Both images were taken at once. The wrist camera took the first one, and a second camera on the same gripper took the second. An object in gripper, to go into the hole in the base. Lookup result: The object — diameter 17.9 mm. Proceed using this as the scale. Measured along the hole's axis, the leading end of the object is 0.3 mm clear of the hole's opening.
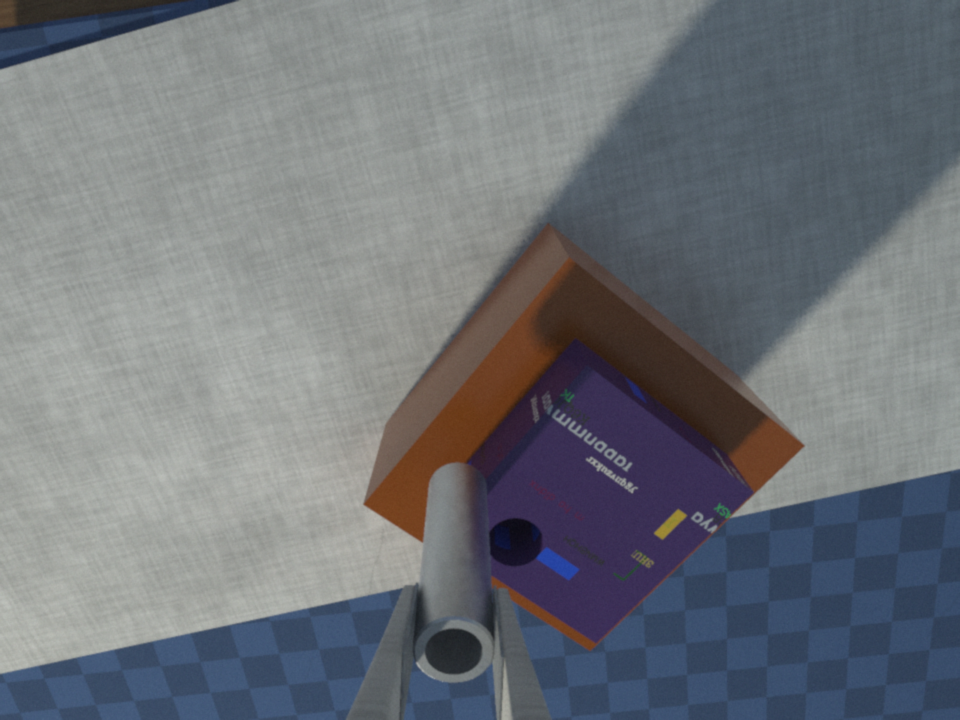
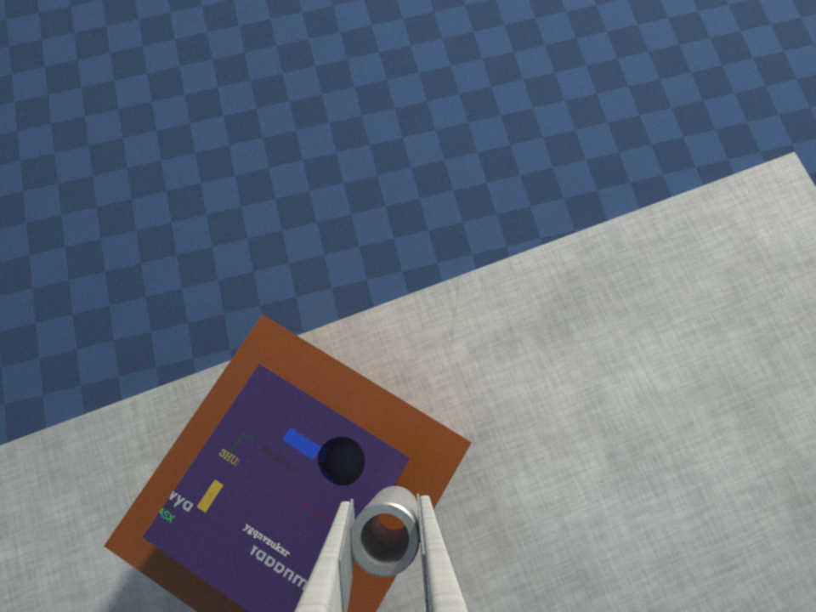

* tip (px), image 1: [457, 488]
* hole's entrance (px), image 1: [514, 542]
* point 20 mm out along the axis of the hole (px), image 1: [518, 582]
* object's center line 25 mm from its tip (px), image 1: [456, 534]
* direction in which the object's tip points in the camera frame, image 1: [-0.02, -0.33, 0.94]
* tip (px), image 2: [394, 511]
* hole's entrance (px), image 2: [340, 461]
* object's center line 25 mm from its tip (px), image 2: [391, 519]
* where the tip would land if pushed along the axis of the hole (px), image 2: [394, 511]
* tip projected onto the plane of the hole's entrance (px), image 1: [457, 487]
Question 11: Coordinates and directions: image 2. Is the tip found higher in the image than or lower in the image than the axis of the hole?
lower
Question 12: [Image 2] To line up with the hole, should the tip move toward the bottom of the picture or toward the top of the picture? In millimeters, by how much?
18 mm up
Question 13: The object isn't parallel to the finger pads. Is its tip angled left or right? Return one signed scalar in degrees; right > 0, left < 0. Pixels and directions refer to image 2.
1
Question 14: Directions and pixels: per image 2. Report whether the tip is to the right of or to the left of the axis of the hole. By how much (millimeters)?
20 mm right
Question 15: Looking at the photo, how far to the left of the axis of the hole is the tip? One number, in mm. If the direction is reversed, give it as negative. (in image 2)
-20
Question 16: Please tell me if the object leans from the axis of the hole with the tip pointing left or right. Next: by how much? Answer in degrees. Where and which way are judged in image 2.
1 degree right
